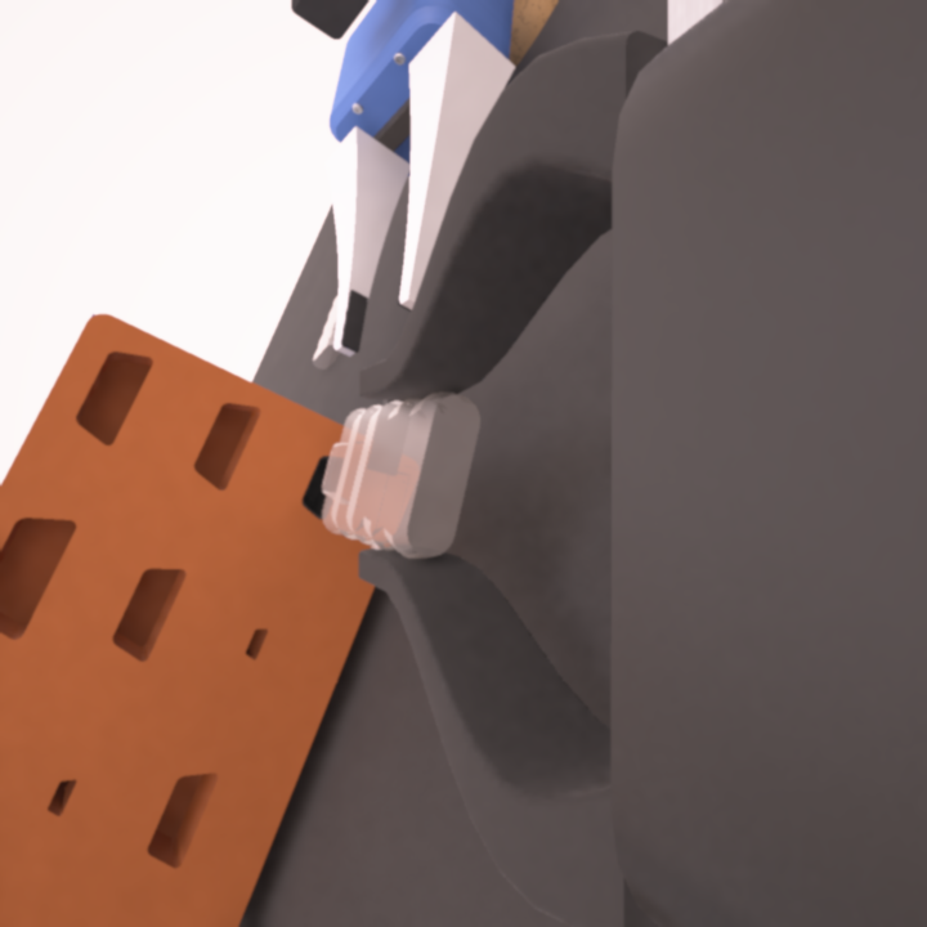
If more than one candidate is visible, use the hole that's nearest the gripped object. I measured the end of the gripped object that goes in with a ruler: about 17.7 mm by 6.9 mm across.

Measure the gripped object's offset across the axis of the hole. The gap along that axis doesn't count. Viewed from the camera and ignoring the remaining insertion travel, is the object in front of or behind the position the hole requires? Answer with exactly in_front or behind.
behind
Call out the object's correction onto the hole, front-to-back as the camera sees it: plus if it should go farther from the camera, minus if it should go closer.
-1 mm
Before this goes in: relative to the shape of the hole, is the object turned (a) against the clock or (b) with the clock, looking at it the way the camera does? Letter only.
a
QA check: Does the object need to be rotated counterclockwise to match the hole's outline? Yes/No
No
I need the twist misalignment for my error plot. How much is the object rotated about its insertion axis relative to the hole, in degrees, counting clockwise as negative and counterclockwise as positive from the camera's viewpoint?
9°
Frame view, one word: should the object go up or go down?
down
